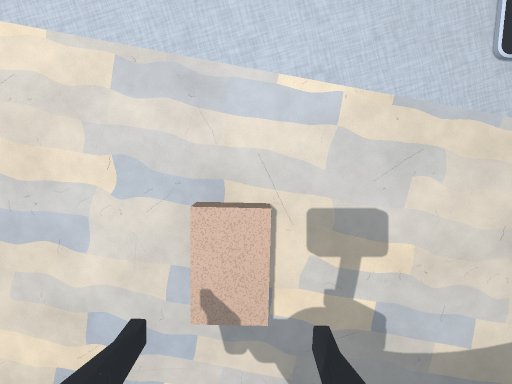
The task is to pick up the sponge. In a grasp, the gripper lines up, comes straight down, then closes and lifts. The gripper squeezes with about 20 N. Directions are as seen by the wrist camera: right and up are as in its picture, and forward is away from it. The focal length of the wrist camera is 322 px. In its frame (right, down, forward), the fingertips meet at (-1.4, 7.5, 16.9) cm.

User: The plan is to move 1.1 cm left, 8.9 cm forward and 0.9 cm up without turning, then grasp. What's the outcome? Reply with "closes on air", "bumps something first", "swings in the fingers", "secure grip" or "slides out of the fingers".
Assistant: closes on air
